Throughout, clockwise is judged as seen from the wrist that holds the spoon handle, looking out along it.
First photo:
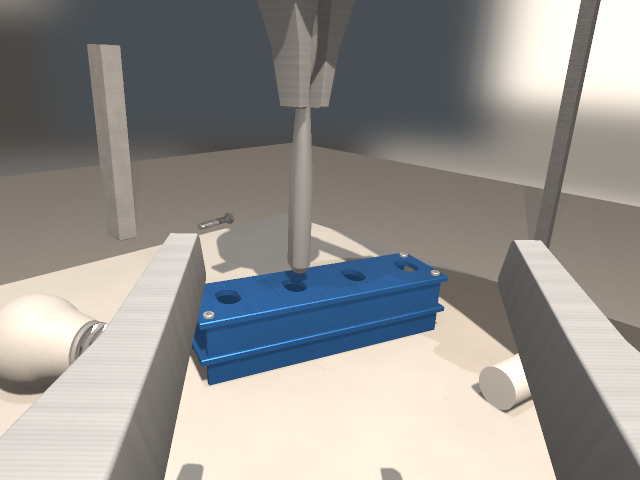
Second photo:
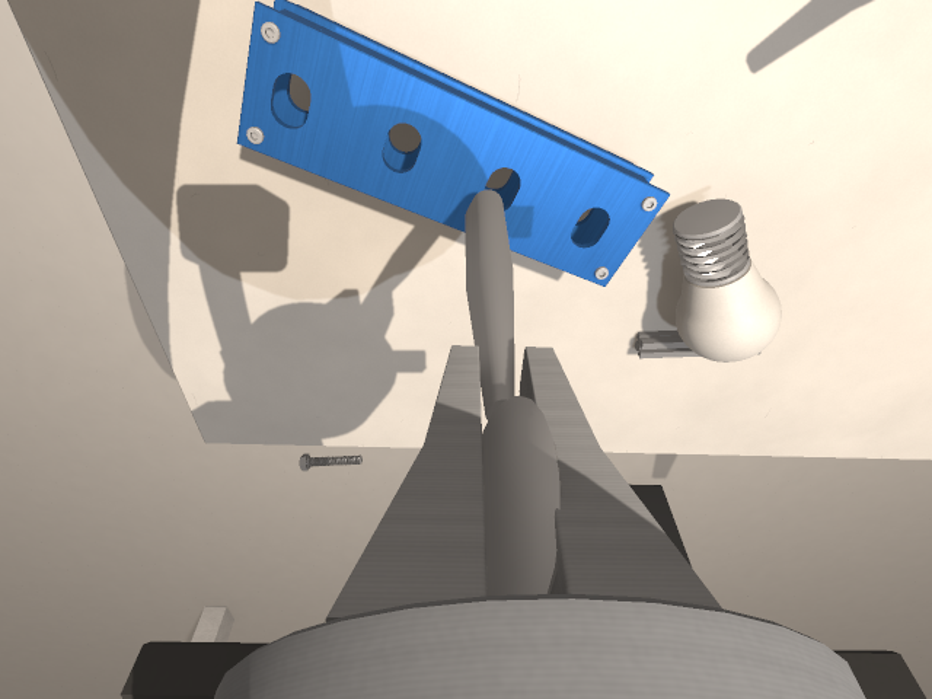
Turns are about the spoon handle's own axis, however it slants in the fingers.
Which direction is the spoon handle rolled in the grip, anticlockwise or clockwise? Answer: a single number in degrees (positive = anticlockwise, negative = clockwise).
-26
